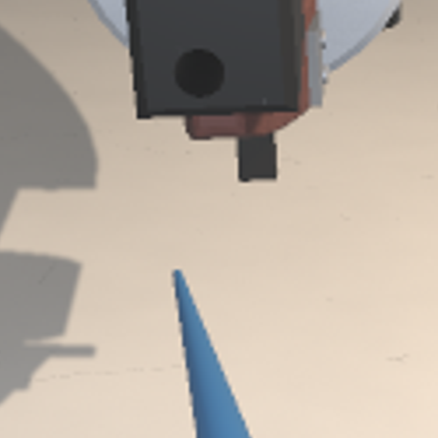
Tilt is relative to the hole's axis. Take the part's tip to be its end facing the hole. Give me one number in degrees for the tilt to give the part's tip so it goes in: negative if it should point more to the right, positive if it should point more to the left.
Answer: -11°

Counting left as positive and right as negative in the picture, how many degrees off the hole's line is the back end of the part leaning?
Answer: -11°

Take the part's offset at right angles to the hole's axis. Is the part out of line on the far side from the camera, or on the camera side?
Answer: On the far side from the camera, 2.3 mm.

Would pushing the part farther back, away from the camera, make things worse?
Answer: Yes

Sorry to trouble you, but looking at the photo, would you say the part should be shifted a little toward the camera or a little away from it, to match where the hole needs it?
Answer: toward

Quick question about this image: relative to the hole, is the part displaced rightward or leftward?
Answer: It's displaced rightward.

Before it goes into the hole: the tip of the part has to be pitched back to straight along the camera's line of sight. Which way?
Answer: Toward the lens

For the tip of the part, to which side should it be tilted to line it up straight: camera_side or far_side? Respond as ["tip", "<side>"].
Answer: ["tip", "camera_side"]

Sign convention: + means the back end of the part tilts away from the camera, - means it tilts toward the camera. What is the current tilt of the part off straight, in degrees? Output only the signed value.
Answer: -7
